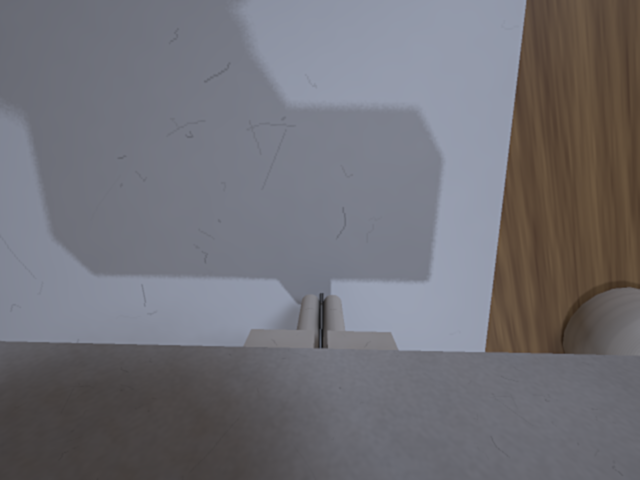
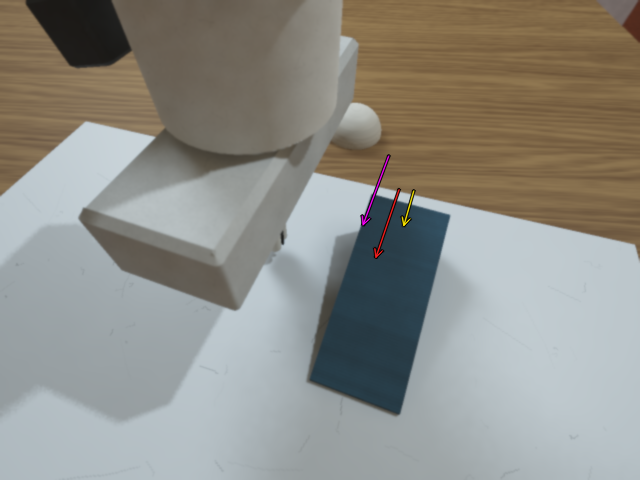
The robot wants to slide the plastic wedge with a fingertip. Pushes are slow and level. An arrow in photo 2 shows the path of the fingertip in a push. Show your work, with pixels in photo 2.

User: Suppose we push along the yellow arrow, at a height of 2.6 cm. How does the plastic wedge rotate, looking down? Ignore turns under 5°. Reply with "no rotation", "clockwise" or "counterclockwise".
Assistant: Center of mass: (388, 276)
Path: (413, 190) to (403, 225)
The line of the push goes through the center of mass.
That leaves almost no lever to turn it.
Answer: no rotation
